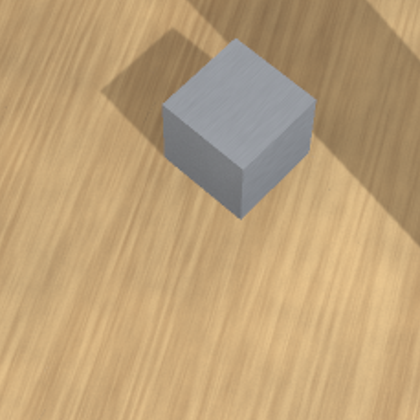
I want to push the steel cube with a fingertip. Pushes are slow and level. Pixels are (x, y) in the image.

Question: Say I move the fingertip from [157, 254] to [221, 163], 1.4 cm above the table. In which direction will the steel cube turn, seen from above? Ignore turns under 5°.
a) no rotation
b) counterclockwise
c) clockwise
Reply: a

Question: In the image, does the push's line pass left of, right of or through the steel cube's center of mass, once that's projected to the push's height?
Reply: Through it

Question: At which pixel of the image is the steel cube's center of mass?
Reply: [238, 129]

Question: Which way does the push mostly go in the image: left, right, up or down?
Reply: up
